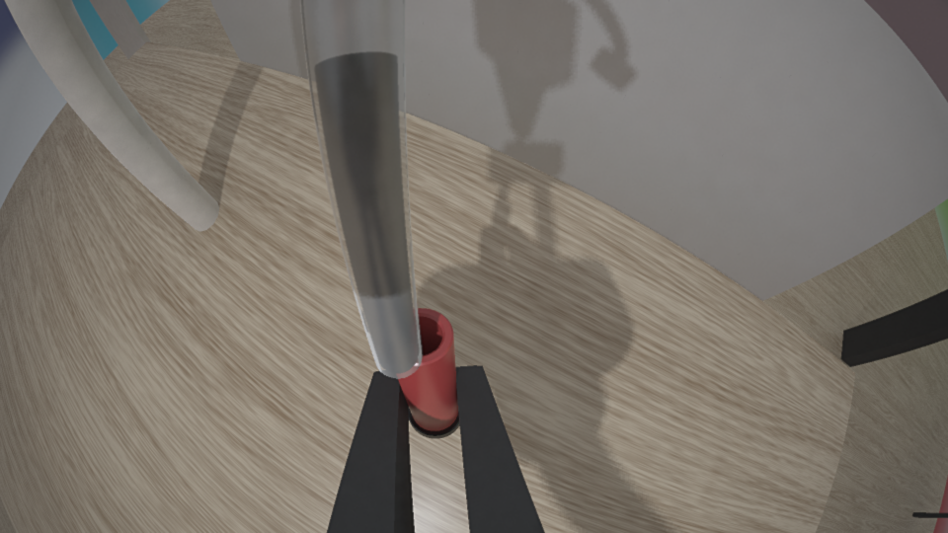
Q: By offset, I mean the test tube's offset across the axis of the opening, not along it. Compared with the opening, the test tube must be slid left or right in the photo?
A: Right

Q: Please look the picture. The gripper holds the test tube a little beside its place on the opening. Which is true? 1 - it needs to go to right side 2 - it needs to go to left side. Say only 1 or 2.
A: 1

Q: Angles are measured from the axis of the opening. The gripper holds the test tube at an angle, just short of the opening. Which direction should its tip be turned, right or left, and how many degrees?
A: Right, 3 degrees

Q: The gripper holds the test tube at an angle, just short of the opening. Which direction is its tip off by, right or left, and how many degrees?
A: Left, 3 degrees

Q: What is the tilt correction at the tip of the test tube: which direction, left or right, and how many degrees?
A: Right, 3°

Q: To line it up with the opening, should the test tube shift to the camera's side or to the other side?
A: the other side

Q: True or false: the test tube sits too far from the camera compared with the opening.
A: False
